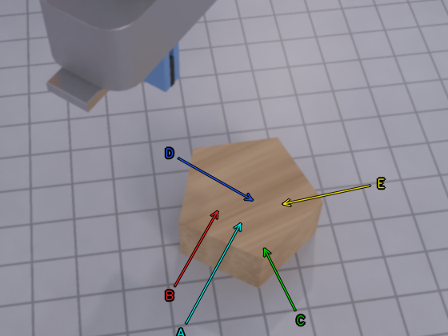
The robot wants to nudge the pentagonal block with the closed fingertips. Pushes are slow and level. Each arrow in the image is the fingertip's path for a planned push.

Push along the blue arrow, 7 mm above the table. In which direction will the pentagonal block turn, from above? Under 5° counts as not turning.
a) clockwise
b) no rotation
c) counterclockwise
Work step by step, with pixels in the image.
The push goes from (178, 158) to (252, 199).
In the image, it goes mostly right.
The center of mass is at (245, 208). Projected to the push's height, it's at (244, 217).
The push's line passes above the center of mass.
Pushing right, above the center of mass, turns it clockwise.
Answer: a
